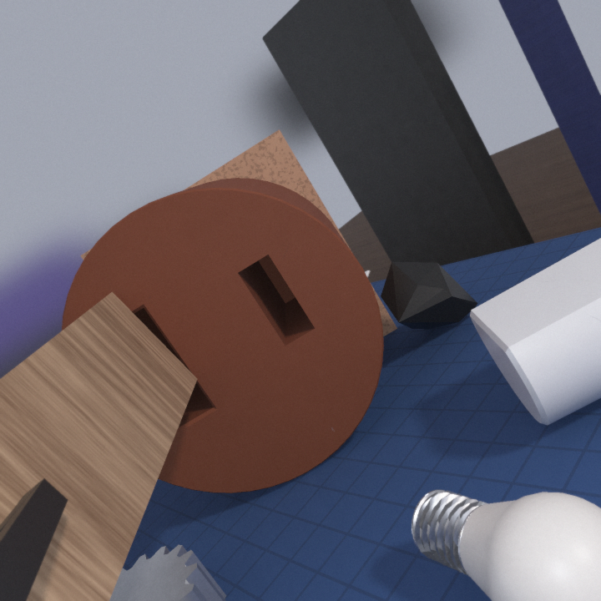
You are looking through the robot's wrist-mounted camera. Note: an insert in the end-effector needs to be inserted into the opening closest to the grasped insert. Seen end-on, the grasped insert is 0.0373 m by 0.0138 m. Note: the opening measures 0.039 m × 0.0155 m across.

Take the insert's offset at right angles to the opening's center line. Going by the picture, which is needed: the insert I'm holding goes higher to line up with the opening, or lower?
lower

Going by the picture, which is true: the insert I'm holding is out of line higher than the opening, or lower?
higher

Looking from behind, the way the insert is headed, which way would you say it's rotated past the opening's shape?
Counterclockwise.
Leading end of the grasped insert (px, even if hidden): (140, 349)
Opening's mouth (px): (158, 372)
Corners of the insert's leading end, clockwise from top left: (86, 320), (113, 295), (192, 377), (166, 399)
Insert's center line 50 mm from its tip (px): (85, 422)
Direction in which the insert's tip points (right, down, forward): [-0.02, -0.23, 0.97]
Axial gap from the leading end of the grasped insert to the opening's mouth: 0 mm
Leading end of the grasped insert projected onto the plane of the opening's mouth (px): (140, 348)
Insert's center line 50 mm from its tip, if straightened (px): (85, 422)
